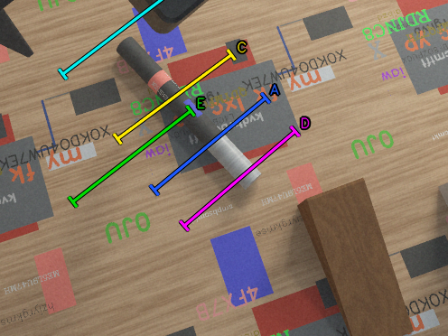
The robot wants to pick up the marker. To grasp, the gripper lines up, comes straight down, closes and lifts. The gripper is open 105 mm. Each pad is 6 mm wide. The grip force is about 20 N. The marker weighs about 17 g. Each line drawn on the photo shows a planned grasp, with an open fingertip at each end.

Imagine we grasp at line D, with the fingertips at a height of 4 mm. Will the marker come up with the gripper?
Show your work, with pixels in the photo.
Open fingertips: (184, 225) and (295, 131)
Way in: clear.
The fingers overlap it by 12 mm from their tips.
Width at the pads: 15 mm
Once gripped, the pads press on it head-on.
Weight: about 17 g
Center of mass: (187, 111), 61 mm horizontally from the middle of where it's gripped
The pads can hold that.
Answer: Yes
